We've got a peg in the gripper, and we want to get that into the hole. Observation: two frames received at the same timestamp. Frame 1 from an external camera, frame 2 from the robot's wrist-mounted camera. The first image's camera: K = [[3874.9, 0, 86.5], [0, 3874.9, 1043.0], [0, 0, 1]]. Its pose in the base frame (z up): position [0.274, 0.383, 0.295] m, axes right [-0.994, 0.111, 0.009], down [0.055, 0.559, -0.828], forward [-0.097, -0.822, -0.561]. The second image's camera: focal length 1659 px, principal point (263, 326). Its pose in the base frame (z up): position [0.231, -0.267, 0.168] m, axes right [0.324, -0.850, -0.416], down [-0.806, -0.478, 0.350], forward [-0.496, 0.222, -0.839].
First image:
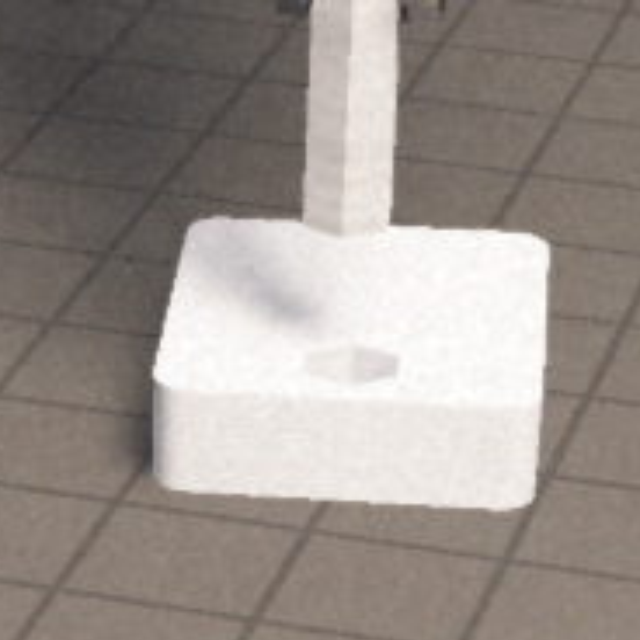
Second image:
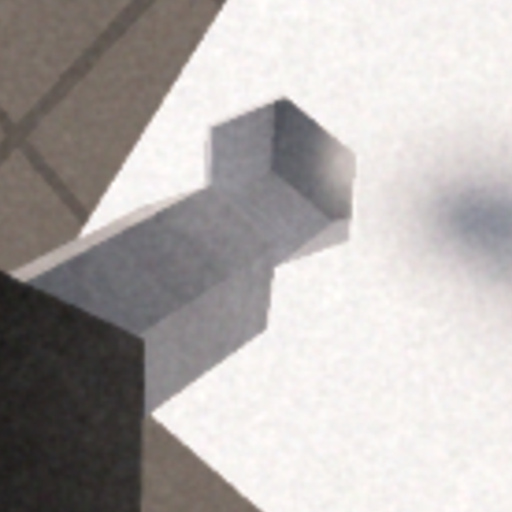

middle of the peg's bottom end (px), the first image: (346, 219)
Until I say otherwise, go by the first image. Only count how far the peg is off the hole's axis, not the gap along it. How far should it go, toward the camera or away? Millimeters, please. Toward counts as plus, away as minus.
+3.1 mm
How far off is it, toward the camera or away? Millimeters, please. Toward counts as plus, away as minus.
-3.1 mm
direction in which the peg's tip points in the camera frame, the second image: [0.45, -0.32, 0.83]
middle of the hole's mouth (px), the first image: (350, 362)
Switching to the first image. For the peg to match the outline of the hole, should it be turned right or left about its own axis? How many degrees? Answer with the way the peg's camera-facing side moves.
right, 3°
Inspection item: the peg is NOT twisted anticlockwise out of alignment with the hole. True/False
True
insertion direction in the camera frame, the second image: [0.42, -0.35, 0.84]
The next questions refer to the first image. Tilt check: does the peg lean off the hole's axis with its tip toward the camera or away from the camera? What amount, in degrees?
away, 2°
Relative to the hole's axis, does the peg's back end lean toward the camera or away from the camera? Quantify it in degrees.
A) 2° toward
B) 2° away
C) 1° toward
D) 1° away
A
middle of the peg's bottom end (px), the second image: (203, 267)
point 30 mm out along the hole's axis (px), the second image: (138, 280)
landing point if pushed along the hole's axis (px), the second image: (310, 190)
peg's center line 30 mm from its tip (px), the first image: (355, 49)
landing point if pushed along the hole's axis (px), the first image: (340, 354)
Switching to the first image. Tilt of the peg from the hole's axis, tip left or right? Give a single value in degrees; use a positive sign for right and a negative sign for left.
0
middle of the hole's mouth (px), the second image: (278, 185)
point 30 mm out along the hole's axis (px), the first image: (358, 195)
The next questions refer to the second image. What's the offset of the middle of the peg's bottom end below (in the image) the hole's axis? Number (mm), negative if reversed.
+0.1
